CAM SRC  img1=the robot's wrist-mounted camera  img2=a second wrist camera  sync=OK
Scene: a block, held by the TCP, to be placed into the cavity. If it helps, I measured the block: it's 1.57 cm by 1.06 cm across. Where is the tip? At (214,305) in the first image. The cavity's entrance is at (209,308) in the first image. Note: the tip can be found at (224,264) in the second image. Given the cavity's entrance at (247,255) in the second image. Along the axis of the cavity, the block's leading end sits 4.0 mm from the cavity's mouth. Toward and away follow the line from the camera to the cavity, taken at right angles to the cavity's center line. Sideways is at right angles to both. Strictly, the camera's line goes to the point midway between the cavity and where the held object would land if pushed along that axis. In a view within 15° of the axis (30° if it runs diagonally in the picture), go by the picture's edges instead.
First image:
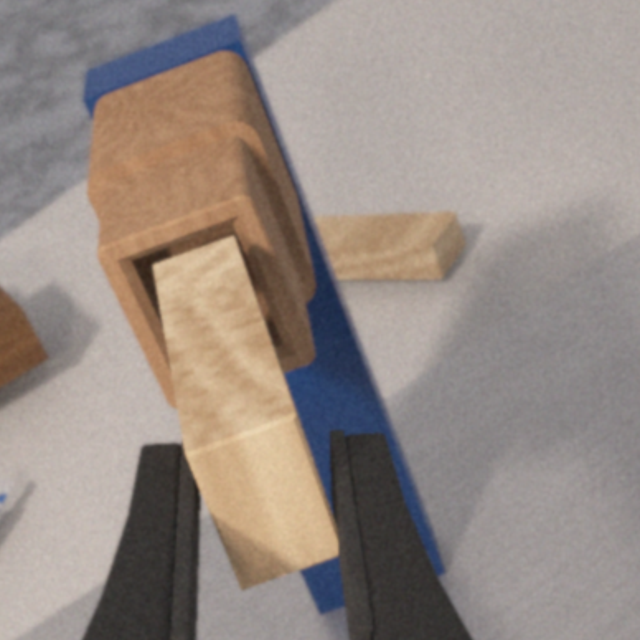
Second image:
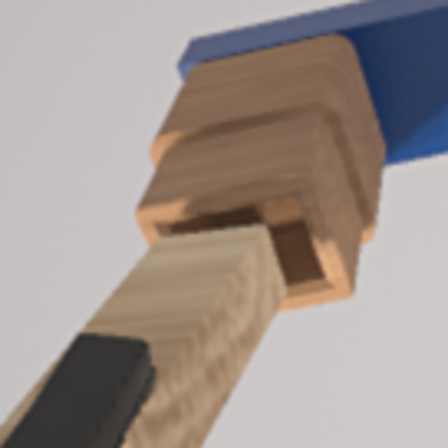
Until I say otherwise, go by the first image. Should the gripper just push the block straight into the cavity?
Not yet. Tilt the block's back end 3.8° left and 7.4° away from the camera, pivoting on its tip. Turn it 2.4° counterclockwise, as seen from its back end. Shift the block 2.5 mm away from the camera. Then slide it straight in.
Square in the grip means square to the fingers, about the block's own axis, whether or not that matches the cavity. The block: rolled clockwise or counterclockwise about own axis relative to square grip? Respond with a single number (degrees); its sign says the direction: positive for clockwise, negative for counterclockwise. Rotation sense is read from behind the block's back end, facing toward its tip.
-16.1
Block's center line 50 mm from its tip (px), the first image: (264,493)
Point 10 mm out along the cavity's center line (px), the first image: (212,347)
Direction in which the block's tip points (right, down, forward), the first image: [-0.14, -0.41, 0.90]
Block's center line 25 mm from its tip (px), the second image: (163,353)
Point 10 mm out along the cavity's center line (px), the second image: (236,292)
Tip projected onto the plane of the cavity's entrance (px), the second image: (228,250)
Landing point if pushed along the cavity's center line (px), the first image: (212,290)
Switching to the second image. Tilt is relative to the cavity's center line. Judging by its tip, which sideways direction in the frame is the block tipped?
Right
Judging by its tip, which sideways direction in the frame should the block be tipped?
Left
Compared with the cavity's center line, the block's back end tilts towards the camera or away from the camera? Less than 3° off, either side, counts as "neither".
neither
